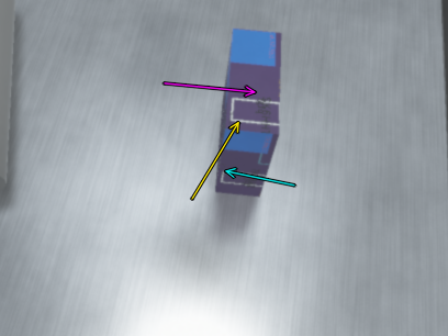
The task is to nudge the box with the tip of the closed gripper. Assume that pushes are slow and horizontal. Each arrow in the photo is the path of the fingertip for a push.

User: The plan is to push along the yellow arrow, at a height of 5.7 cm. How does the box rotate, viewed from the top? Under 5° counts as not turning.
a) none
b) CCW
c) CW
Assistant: a

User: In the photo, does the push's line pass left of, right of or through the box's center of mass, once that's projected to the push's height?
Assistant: Through it

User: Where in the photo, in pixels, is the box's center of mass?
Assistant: (246, 115)

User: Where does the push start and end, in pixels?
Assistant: From (192, 198) to (238, 122)
